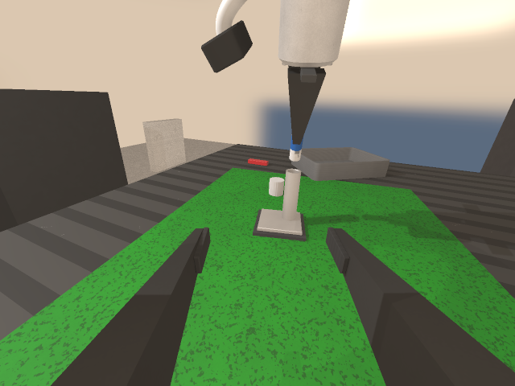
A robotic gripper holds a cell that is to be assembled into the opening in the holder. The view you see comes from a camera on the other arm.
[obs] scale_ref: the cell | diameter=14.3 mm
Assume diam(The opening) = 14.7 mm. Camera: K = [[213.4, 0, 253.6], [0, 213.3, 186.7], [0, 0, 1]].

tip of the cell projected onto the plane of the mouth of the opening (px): x=293, y=171
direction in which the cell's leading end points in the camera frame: [0.03, 0.73, 0.68]

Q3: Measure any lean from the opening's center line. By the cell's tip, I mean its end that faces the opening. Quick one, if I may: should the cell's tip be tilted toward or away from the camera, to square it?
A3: Toward
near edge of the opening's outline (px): x=293, y=172
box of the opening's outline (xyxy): [288, 169, 299, 172]
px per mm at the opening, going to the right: 0.7
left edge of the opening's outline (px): x=288, y=170
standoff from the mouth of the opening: 17.6 mm

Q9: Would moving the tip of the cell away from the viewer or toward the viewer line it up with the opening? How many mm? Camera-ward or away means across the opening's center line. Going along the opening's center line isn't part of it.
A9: Hard to tell from this view: probably between 13.0 mm toward and 5.0 mm away. I'd look again from closer, or from another side.
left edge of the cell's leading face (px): x=289, y=157
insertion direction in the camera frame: [-0.03, 0.92, 0.39]
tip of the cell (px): x=294, y=158
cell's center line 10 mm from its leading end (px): x=295, y=152
